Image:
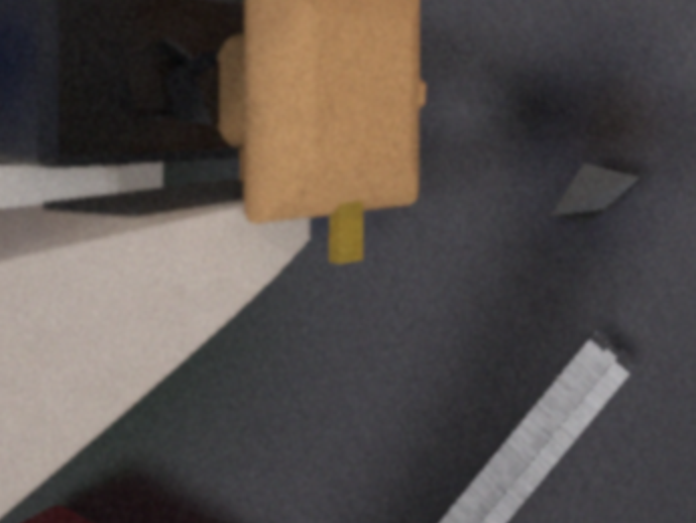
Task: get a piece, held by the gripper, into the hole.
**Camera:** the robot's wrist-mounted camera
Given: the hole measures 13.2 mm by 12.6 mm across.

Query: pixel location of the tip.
x=199, y=90
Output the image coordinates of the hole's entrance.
x=166, y=81
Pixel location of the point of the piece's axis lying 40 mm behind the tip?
x=362, y=92
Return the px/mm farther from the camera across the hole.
6.1
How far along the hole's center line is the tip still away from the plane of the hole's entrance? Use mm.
8.6 mm
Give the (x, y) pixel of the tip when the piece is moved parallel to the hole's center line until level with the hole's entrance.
x=171, y=90
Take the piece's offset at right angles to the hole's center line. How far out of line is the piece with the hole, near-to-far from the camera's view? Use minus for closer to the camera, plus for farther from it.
+0.8 mm
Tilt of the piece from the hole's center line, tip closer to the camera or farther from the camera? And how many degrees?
0 deg
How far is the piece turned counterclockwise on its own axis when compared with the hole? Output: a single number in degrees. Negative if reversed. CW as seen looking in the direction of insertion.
0
